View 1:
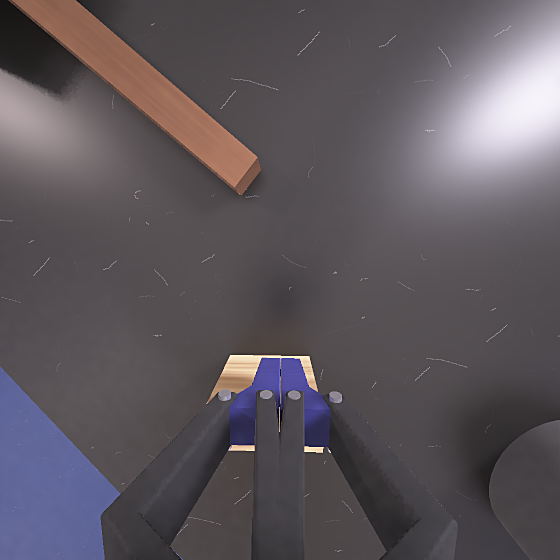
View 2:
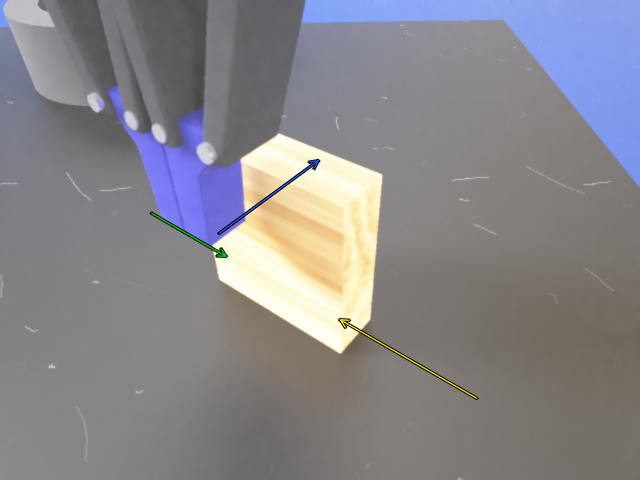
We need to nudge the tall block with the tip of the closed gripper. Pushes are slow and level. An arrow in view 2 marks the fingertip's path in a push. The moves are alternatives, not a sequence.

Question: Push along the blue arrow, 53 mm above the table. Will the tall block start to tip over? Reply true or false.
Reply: true

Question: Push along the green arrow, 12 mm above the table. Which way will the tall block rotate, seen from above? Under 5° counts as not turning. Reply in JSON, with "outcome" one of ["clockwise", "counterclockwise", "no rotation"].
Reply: {"outcome": "no rotation"}
